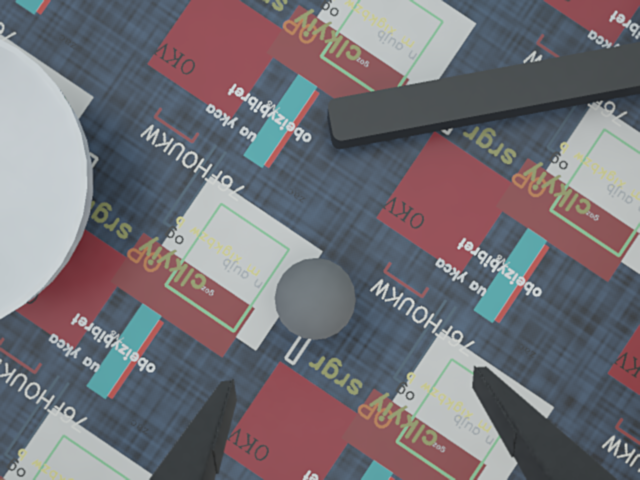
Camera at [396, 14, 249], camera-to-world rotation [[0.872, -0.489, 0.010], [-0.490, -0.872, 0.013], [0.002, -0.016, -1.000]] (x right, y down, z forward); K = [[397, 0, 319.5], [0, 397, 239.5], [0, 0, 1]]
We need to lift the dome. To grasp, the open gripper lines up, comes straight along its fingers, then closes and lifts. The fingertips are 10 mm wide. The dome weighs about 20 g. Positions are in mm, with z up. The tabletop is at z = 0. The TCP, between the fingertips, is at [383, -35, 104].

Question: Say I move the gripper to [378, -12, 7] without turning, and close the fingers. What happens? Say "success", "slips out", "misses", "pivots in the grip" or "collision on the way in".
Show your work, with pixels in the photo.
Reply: Open fingertips: [243, 302] and [385, 294]
Their height above the table: 7 mm
Way in: clear.
The fingers overlap it by 19 mm from their tips.
Width at the pads: 47 mm
Once gripped, the pads press on it about 15° from head-on.
Weight: about 20 g
Center of mass: [314, 300]
The pads can hold that.
Answer: success
